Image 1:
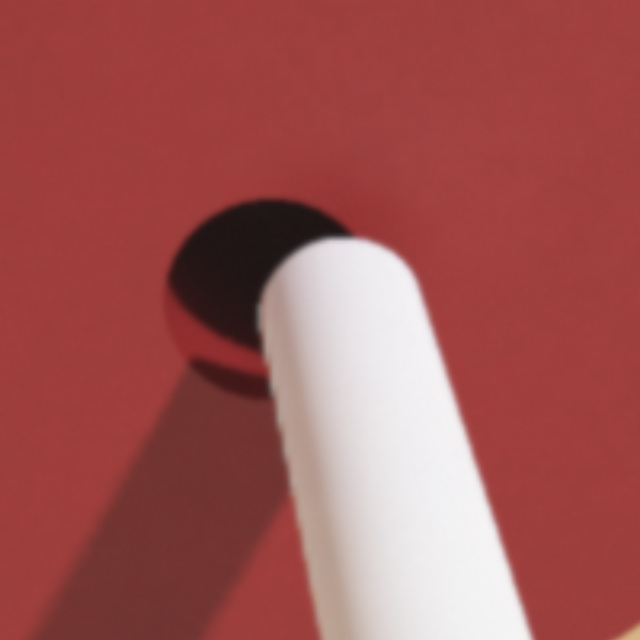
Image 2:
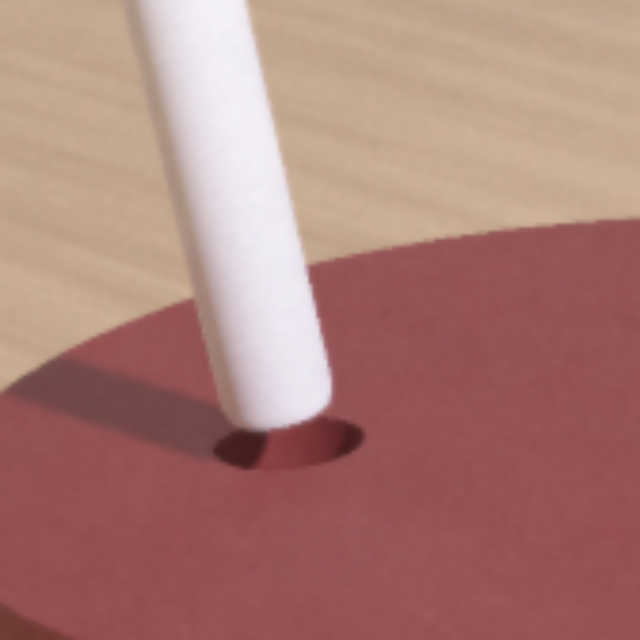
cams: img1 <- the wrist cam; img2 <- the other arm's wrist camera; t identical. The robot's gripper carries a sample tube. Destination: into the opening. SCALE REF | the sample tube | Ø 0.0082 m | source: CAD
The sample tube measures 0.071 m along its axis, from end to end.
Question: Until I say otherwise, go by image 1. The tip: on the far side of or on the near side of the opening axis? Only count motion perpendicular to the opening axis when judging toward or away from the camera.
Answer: Near side
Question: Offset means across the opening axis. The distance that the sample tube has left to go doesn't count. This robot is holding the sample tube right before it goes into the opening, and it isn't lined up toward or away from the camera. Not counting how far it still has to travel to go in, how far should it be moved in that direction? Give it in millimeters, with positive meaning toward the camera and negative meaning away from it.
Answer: -1 mm
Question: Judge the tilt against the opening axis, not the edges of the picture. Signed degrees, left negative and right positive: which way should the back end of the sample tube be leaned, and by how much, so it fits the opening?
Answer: -4°
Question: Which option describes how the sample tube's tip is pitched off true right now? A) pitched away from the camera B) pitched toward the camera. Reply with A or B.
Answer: B
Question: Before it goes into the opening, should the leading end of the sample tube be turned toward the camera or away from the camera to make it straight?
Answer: away
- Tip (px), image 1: (338, 306)
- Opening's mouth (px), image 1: (270, 300)
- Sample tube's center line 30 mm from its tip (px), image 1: (414, 602)
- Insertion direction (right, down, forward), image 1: [0.00, -0.39, 0.92]
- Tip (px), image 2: (279, 408)
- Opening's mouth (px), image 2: (289, 443)
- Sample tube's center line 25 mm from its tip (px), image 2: (200, 76)
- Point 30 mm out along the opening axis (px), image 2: (241, 40)
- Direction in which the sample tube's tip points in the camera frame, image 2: [0.19, 0.85, 0.50]
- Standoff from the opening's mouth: 0.004 m
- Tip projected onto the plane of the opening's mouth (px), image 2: (285, 460)
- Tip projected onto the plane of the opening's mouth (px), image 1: (336, 280)
